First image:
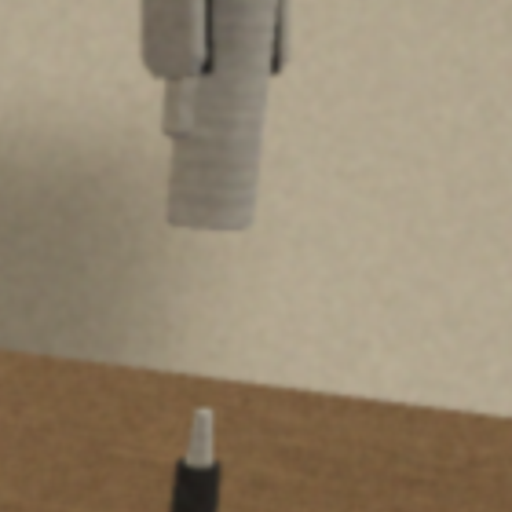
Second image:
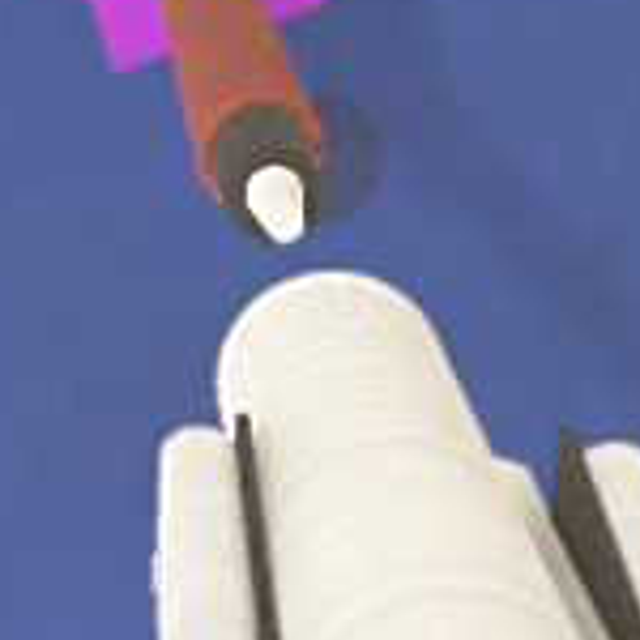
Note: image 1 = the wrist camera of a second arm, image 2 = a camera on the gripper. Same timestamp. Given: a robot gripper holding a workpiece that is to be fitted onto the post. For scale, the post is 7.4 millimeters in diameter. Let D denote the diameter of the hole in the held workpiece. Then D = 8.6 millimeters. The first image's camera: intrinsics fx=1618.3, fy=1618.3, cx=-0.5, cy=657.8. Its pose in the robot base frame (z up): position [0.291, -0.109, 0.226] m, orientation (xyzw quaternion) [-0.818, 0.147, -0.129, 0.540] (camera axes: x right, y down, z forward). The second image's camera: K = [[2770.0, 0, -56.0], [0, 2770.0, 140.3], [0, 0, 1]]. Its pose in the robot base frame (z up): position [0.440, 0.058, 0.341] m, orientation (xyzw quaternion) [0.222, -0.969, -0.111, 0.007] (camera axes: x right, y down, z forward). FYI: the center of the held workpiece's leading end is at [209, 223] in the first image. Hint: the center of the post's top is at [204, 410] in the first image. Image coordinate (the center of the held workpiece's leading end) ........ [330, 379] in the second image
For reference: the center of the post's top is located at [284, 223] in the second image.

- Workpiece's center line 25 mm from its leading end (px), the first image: [227, 30]
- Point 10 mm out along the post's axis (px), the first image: [211, 341]
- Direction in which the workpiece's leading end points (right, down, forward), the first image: [-0.05, 0.92, 0.38]
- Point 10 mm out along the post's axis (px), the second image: [298, 264]
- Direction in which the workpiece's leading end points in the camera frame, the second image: [0.03, -0.22, 0.97]
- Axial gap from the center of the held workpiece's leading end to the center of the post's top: 26.0 mm
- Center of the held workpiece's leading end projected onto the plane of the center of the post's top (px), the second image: [289, 255]
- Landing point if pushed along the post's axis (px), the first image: [191, 408]
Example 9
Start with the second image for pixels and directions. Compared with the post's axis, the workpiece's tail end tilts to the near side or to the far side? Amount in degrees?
Far side, 0.1°
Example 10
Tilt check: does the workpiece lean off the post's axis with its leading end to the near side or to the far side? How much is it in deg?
Near side, 0.1°
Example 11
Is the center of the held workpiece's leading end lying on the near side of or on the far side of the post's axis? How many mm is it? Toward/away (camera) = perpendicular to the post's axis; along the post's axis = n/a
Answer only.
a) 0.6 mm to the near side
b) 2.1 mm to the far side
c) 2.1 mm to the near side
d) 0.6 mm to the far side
b
